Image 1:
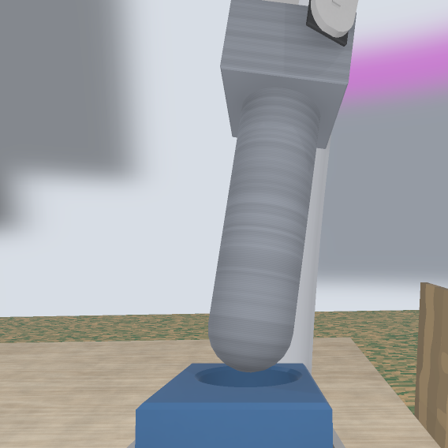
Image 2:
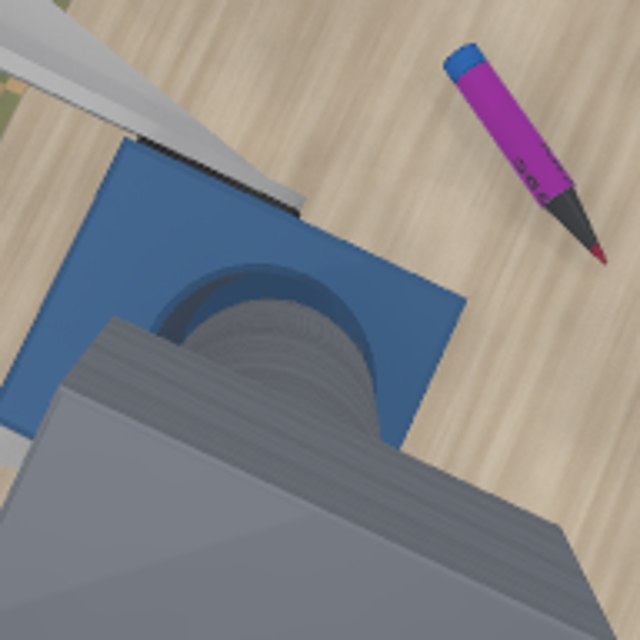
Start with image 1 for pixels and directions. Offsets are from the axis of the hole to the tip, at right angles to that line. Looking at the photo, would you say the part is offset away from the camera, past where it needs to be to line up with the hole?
Yes

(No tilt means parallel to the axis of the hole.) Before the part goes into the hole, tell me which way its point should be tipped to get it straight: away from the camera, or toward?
Away

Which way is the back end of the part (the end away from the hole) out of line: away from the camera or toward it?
Away from the camera

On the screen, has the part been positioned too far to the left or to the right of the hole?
It has been positioned too far to the left.

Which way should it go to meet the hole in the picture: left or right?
Right

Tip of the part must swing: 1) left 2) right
2
